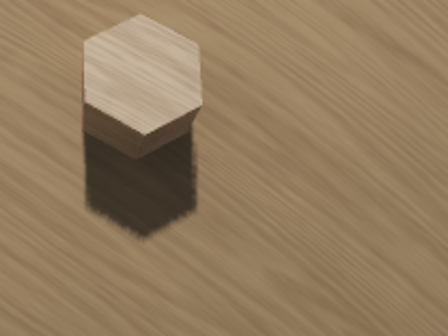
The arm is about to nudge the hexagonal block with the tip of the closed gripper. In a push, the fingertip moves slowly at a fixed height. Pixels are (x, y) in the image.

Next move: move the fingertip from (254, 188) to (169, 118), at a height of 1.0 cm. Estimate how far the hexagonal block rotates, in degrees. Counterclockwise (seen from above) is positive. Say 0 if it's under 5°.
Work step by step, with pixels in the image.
In the image, it goes mostly left.
The center of mass is at (138, 88). Projected to the push's height, it's at (137, 93).
The push's line passes through the center of mass.
Pushing left, through the center of mass, slides it with almost no turn.
Answer: 0
